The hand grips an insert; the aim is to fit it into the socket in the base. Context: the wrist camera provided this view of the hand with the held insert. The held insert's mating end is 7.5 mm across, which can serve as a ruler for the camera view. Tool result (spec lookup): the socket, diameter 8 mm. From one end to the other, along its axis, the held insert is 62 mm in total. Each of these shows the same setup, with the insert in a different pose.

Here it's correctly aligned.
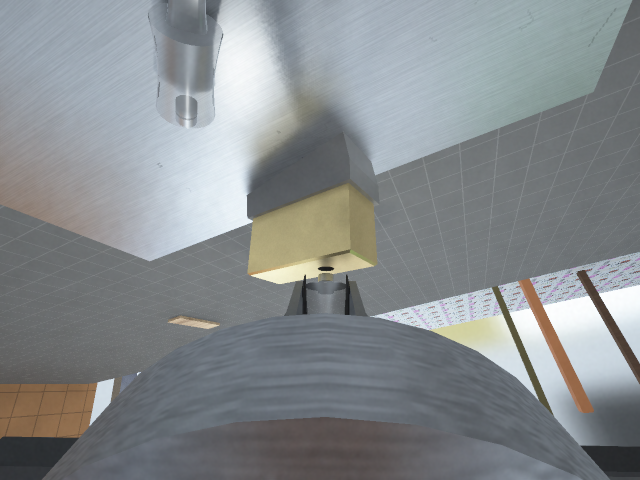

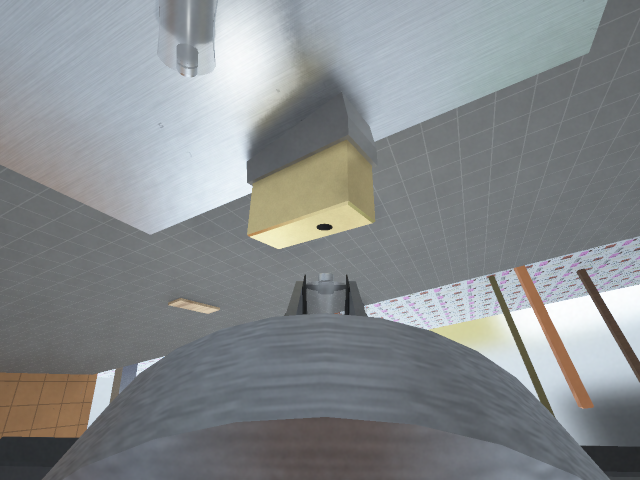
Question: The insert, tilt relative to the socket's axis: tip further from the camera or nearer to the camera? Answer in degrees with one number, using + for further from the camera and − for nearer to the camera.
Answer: 0

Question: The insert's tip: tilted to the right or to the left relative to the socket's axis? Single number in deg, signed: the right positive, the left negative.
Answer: 0
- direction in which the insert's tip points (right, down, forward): [0.02, -0.92, 0.39]

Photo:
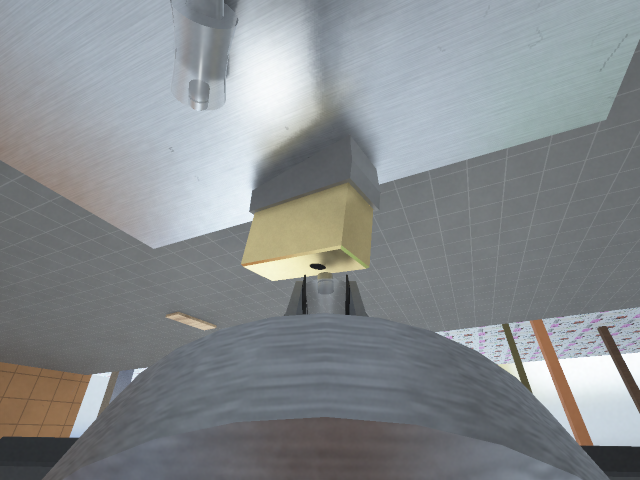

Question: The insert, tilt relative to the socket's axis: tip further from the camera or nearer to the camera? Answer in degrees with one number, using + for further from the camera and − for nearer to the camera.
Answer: 1

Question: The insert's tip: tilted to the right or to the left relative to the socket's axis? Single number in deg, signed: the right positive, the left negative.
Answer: -9
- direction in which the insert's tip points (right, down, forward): [-0.03, -0.89, 0.46]

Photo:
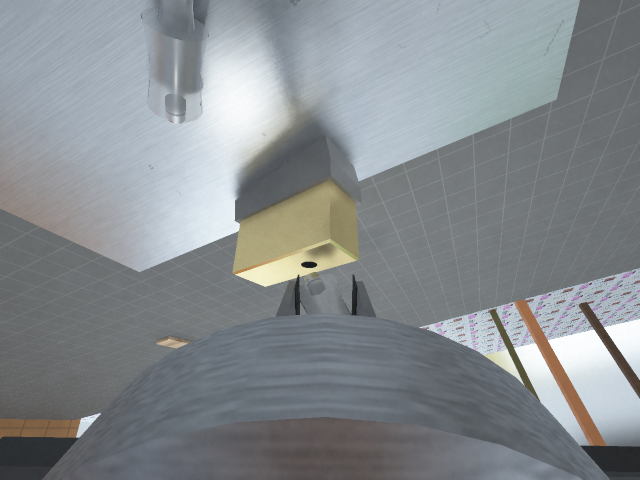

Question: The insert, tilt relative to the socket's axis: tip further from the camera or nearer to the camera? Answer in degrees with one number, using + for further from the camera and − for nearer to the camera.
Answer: 4

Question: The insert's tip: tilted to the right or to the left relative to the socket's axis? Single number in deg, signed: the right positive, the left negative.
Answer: -24
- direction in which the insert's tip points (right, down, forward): [-0.41, -0.78, 0.48]

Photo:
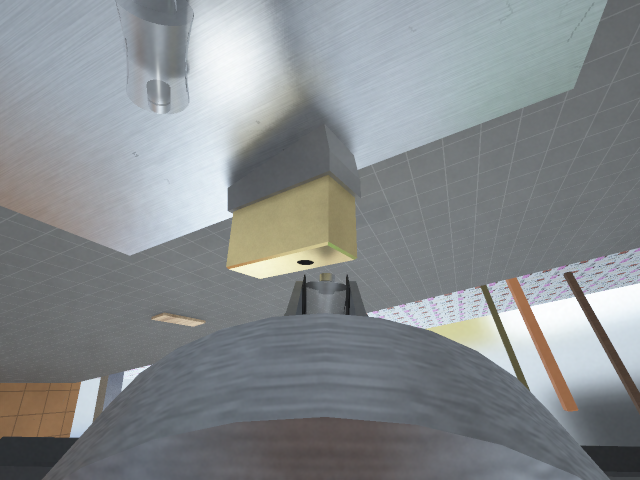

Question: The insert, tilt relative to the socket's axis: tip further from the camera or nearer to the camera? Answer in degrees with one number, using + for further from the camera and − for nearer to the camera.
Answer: 0

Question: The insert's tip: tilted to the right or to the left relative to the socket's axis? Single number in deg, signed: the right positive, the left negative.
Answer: 4
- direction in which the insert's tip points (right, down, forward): [0.08, -0.92, 0.38]

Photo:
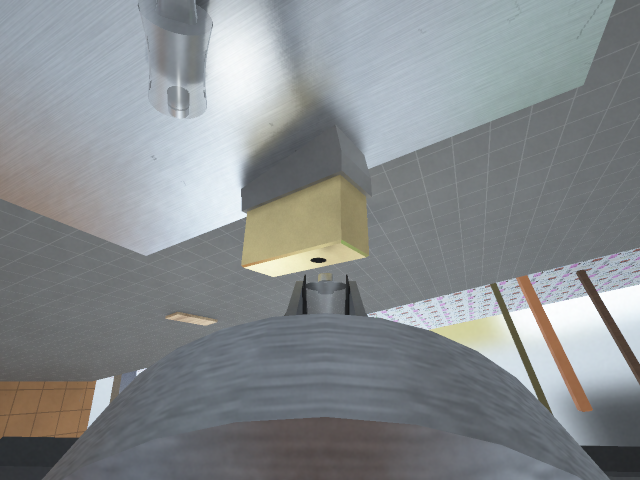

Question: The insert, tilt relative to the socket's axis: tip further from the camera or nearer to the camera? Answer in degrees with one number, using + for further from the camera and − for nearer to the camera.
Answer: 0

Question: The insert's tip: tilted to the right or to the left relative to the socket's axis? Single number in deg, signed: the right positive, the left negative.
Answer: 0
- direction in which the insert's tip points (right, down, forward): [0.01, -0.92, 0.38]

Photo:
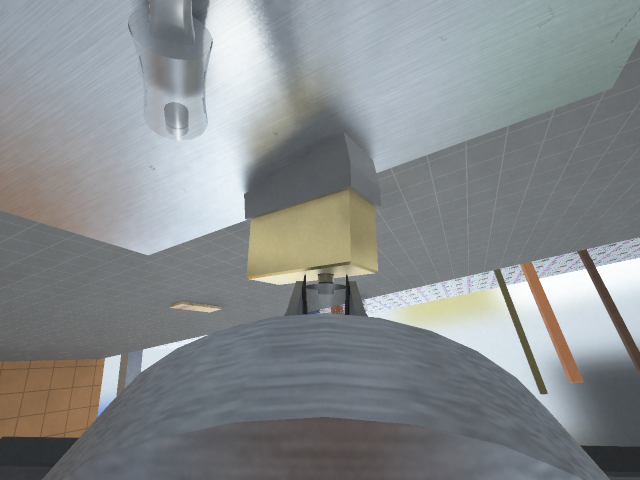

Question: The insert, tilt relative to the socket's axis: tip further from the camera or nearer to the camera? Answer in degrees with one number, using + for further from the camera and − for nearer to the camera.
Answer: 0

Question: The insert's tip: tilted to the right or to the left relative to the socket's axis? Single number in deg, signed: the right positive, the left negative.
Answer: 0
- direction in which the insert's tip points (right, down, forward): [0.01, -0.95, 0.30]
